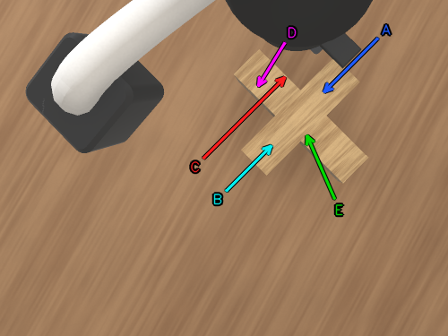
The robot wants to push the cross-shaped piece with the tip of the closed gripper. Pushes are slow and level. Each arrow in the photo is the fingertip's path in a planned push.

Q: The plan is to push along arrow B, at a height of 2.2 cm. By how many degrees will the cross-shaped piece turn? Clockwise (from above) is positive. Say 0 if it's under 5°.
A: 0
